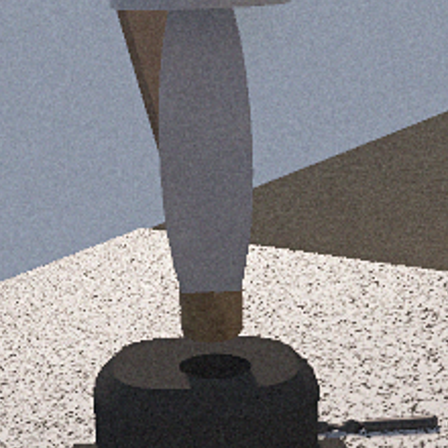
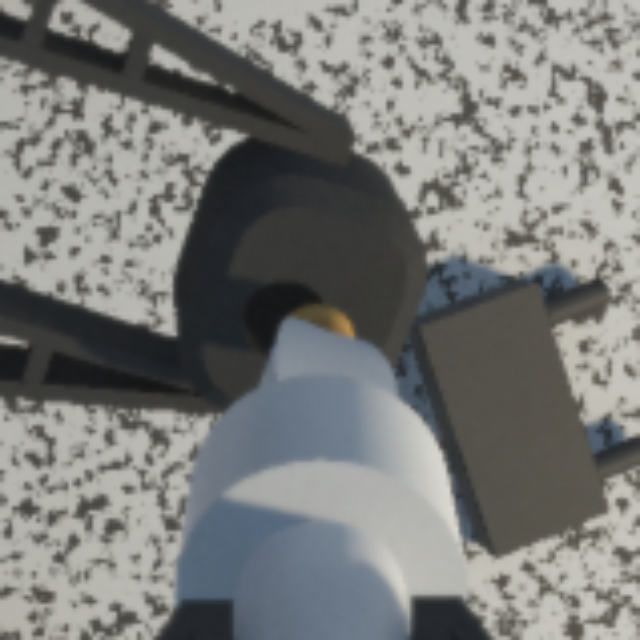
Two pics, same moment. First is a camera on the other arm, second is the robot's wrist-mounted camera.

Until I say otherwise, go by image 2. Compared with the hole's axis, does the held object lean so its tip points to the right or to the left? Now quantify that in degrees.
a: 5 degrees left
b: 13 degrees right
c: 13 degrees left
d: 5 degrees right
d

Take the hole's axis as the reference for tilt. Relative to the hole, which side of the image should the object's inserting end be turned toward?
Left

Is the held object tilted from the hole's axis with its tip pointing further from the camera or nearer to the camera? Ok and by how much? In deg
further, 5 degrees

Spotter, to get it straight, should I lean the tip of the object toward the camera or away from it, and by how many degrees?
Toward the camera, 5°

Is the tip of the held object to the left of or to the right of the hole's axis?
right

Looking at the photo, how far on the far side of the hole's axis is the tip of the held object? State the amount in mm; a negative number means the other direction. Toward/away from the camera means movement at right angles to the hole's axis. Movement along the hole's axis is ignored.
1

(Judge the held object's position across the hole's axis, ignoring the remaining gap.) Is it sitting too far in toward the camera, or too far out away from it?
Too far out away from it
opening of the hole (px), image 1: (215, 365)
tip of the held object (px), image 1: (212, 329)
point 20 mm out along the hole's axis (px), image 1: (211, 173)
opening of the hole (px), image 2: (284, 320)
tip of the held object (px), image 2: (316, 339)
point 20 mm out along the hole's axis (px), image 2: (307, 413)
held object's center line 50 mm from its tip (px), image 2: (321, 606)
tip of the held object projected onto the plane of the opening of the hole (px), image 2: (312, 327)
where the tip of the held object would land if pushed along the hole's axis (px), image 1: (212, 357)

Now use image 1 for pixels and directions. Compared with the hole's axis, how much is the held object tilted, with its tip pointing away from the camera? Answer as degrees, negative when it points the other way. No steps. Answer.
7

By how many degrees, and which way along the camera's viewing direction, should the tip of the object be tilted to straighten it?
7° toward the camera
